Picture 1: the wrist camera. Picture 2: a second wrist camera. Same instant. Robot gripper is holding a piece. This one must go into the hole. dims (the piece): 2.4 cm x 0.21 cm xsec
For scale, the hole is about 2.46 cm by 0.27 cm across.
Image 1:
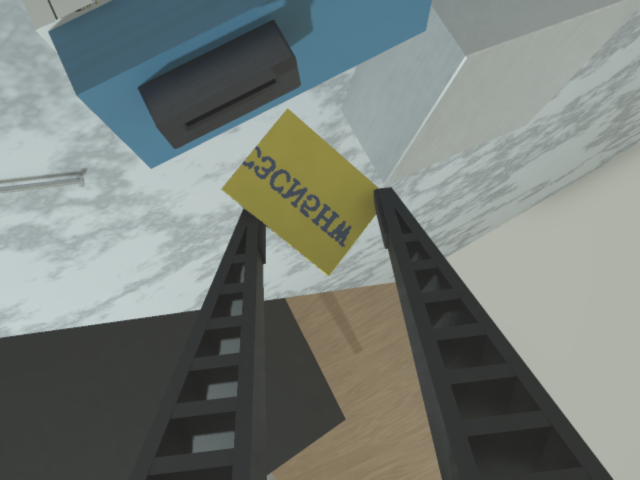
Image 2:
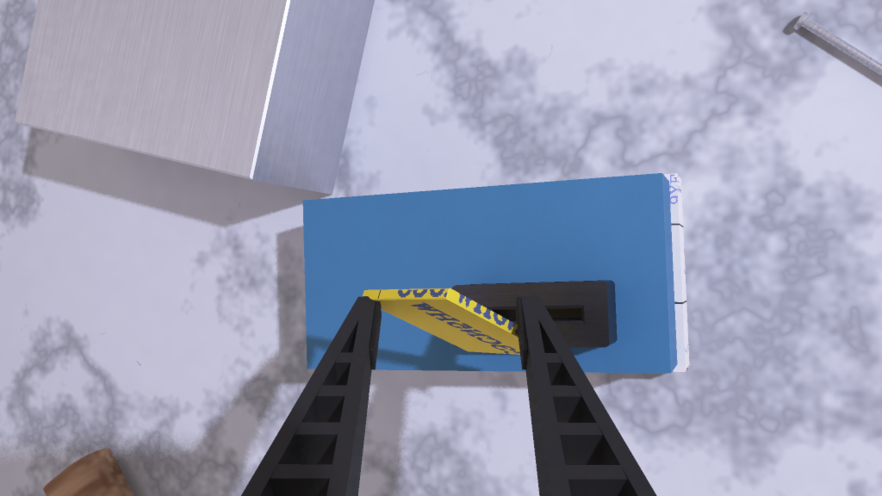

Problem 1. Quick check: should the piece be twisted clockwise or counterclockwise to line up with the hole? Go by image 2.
counterclockwise
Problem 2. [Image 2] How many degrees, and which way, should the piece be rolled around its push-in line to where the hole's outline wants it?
5° counterclockwise.
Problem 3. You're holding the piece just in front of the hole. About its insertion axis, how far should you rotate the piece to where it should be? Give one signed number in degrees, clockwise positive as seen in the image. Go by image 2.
-5°
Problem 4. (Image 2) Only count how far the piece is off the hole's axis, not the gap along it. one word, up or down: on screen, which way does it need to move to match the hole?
up
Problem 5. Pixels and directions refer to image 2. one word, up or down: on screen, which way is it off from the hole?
down
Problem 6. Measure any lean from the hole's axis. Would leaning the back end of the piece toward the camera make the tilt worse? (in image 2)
No
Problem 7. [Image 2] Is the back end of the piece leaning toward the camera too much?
No
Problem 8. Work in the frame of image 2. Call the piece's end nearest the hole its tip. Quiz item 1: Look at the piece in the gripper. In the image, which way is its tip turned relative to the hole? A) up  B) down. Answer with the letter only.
B
